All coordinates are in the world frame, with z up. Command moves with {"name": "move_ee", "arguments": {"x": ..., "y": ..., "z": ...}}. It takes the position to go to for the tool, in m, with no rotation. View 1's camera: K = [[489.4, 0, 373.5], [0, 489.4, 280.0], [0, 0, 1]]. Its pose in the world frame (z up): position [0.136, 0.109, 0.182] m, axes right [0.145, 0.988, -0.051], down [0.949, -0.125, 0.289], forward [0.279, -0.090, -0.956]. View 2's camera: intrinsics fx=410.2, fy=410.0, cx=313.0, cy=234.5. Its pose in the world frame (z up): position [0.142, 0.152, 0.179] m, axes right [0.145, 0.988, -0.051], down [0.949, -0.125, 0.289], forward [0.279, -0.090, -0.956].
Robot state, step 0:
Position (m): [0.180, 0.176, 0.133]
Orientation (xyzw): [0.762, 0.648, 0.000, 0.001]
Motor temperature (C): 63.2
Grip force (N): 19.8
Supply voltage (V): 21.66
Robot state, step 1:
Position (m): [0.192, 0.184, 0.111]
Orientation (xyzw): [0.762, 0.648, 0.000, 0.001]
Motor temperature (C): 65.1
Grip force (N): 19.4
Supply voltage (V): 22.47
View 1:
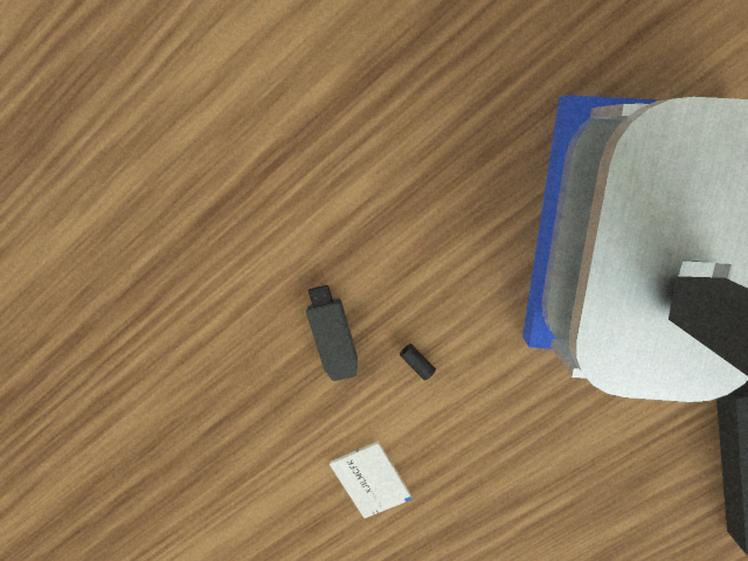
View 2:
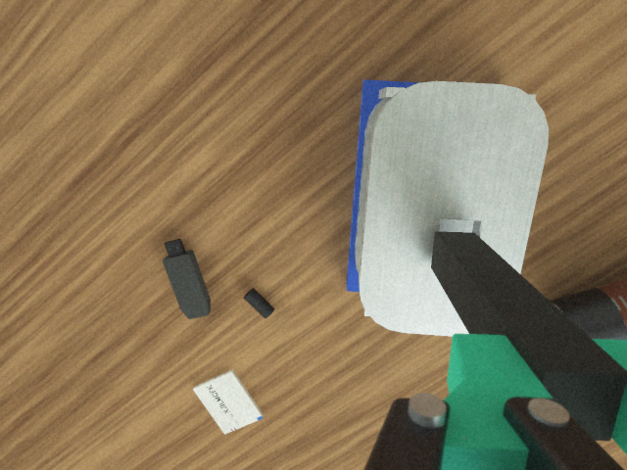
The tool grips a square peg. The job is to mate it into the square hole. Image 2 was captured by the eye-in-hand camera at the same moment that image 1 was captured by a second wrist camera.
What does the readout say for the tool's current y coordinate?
0.184
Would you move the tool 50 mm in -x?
{"name": "move_ee", "arguments": {"x": 0.142, "y": 0.184, "z": 0.111}}
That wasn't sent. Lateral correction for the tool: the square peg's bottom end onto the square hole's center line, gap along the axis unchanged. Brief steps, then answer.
Now at [0.192, 0.184, 0.111]
Move by [-0.003, 0.003, 0.000]
x: 0.192 - 0.003 = 0.189
y: 0.184 + 0.003 = 0.187
z: 0.111 + 0.000 = 0.111
Answer: {"name": "move_ee", "arguments": {"x": 0.189, "y": 0.187, "z": 0.111}}
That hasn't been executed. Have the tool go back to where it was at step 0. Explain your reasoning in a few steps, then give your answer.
Now at [0.192, 0.184, 0.111]
Move by [-0.012, -0.008, 0.022]
x: 0.192 - 0.012 = 0.180
y: 0.184 - 0.008 = 0.176
z: 0.111 + 0.022 = 0.133
Answer: {"name": "move_ee", "arguments": {"x": 0.180, "y": 0.176, "z": 0.133}}
